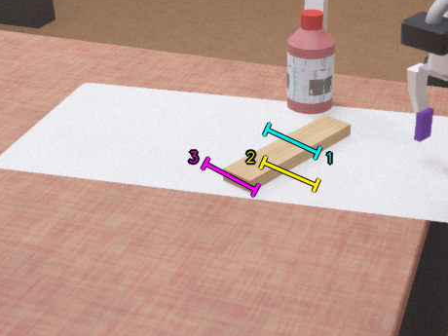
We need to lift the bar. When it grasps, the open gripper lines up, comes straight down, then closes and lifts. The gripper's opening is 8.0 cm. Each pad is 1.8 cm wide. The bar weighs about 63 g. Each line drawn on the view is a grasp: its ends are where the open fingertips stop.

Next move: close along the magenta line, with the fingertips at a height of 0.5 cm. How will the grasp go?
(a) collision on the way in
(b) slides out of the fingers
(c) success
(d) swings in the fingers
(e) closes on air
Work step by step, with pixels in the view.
Open fingertips: (205, 163) and (255, 190)
Way in: clear.
The fingers overlap it by 0.9 cm from their tips.
Width at the pads: 3.8 cm
Once gripped, the pads press on it head-on.
Weight: about 63 g
Center of mass: (290, 150), 8.5 cm horizontally from the middle of where it's gripped
The pads can hold that.
Answer: c
